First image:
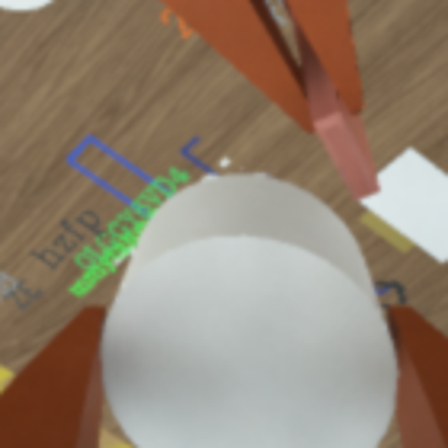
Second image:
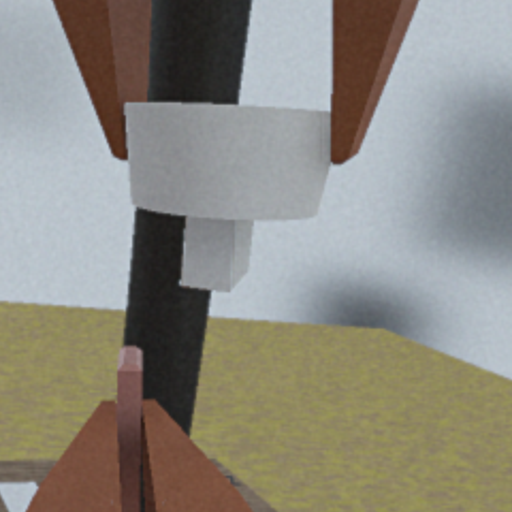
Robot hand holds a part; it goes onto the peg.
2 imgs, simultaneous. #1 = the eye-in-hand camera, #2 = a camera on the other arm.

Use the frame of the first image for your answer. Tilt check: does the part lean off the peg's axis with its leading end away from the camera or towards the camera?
away

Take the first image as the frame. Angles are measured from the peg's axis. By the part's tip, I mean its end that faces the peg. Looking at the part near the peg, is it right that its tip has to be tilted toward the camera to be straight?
Yes

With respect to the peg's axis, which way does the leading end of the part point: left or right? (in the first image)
right

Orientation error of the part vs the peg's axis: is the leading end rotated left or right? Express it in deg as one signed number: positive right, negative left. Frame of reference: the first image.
4

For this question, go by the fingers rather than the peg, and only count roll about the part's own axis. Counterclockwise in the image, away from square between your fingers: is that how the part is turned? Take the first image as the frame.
Yes

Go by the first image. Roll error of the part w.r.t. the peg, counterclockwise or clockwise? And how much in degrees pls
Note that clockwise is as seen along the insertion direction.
clockwise, 16°

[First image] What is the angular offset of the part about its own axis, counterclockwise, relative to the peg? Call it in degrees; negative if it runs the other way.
-16
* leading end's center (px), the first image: (251, 235)
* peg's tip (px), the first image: (348, 162)
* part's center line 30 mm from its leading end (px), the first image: (249, 349)
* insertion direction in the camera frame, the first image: [-0.02, -0.55, 0.83]
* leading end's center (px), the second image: (216, 278)
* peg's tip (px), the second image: (130, 354)
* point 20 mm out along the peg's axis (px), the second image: (131, 270)
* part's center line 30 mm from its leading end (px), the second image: (229, 140)
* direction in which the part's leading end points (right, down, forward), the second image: [-0.05, 0.97, 0.23]
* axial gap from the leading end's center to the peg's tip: 19.4 mm
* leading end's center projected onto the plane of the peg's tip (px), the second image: (213, 363)
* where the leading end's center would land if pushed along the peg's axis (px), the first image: (244, 172)

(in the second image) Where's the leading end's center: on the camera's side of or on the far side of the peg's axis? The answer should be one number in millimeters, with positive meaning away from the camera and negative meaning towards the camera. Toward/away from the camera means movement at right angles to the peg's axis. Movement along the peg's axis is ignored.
-6.3
